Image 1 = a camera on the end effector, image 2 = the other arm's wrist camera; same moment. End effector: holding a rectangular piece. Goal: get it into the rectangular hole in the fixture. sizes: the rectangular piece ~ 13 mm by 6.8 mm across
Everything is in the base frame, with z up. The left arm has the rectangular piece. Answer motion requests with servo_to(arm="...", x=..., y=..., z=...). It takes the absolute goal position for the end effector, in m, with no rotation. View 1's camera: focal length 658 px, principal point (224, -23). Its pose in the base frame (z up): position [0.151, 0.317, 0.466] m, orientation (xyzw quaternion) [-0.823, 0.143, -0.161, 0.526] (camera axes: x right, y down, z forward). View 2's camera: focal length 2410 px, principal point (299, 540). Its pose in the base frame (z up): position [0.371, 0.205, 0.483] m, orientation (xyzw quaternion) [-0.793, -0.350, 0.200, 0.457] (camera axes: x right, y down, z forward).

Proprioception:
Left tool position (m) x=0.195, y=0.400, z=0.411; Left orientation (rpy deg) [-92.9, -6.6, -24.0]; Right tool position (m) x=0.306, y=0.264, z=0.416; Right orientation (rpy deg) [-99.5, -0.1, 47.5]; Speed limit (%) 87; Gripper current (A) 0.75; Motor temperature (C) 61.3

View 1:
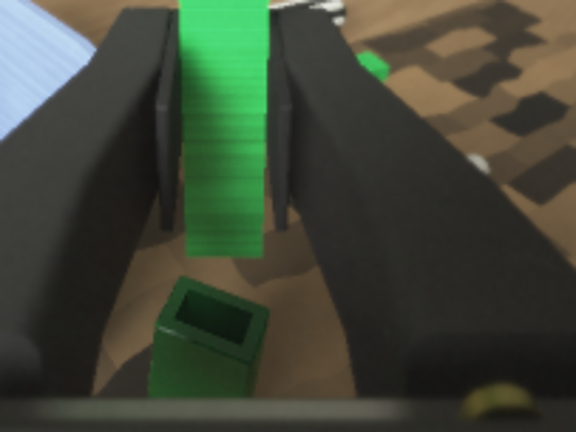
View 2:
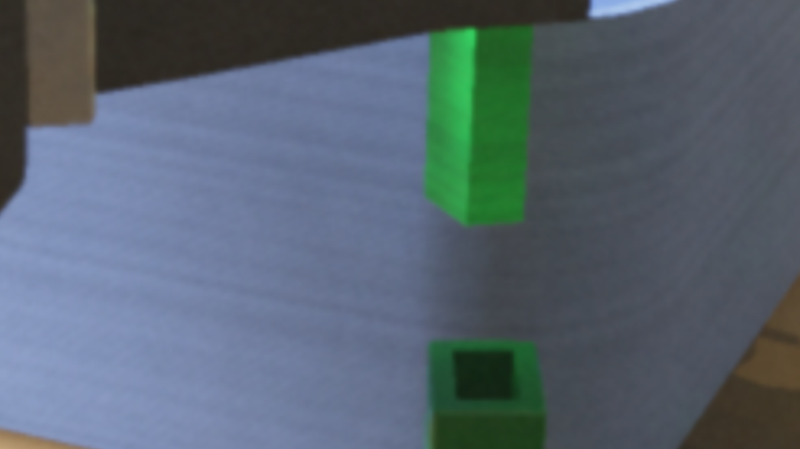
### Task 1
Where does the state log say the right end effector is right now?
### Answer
x=0.306, y=0.264, z=0.416

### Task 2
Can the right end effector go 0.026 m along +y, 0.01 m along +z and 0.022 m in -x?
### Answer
servo_to(arm="right", x=0.284, y=0.290, z=0.426)

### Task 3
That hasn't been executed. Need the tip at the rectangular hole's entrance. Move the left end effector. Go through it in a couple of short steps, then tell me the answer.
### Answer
Now at x=0.195, y=0.400, z=0.411
Move by x=0.001, y=0.002, z=-0.021
x: 0.195 + 0.001 = 0.196
y: 0.400 + 0.002 = 0.402
z: 0.411 - 0.021 = 0.390
Final answer: servo_to(arm="left", x=0.196, y=0.402, z=0.390)
